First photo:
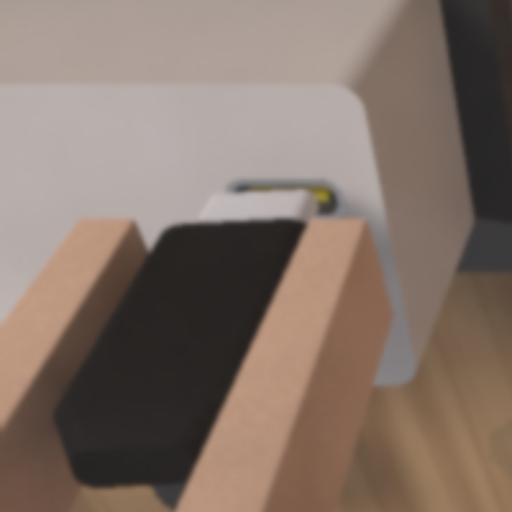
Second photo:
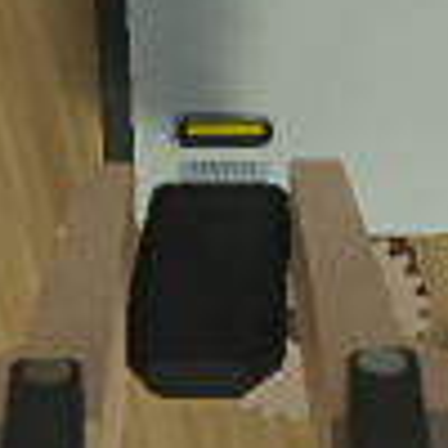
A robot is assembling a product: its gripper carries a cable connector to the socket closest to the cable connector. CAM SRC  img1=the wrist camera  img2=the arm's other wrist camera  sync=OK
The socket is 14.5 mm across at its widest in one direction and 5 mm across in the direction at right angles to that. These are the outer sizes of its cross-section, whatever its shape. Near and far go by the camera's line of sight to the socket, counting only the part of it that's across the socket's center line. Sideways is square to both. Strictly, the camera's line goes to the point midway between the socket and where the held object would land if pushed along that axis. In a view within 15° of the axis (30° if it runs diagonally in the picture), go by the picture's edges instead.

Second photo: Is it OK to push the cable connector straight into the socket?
No. Tilt the cable connector's tail end 5 deg right, pivoting on its tip. Move the cable connector 3.5 mm closer to the camera. Then guide it straight in.
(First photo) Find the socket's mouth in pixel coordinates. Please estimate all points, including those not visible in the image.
[285, 200]
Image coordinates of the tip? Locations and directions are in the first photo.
[264, 204]
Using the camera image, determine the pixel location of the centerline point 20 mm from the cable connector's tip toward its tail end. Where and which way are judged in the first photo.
[216, 300]
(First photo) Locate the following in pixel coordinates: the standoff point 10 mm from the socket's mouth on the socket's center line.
[258, 244]
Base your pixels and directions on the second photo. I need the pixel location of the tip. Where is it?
[225, 172]
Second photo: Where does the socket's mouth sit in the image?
[224, 132]
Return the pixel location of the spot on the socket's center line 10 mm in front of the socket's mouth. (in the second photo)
[225, 166]
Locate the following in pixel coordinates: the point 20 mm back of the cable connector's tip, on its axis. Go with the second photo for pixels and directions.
[215, 249]
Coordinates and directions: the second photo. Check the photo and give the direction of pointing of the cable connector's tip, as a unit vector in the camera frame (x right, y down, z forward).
[0.04, -0.42, 0.91]
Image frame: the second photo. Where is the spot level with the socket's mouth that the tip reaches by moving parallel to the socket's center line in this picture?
[224, 153]
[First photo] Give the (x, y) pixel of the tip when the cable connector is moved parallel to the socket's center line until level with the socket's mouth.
[280, 179]
